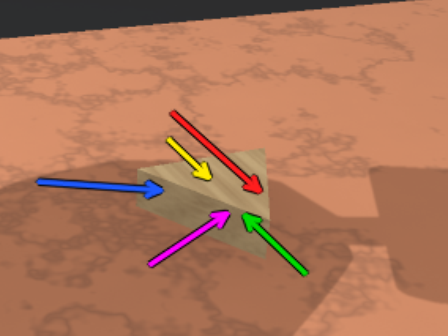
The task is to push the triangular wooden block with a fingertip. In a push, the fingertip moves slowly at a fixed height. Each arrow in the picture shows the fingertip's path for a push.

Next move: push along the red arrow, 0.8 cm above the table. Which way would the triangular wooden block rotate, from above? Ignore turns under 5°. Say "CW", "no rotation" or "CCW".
CW
